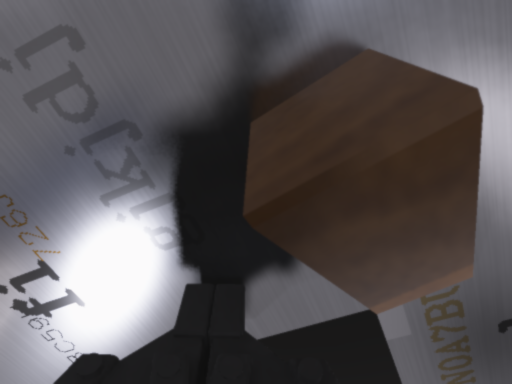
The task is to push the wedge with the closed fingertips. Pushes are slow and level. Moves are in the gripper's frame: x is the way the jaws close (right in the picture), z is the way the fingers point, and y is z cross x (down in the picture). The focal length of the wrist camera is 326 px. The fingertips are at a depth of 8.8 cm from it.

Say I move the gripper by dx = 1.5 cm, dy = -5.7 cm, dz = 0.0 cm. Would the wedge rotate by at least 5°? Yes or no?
Yes

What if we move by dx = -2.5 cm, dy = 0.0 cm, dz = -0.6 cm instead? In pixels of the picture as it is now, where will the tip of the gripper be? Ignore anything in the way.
[115, 329]

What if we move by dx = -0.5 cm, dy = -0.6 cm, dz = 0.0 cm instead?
[196, 296]
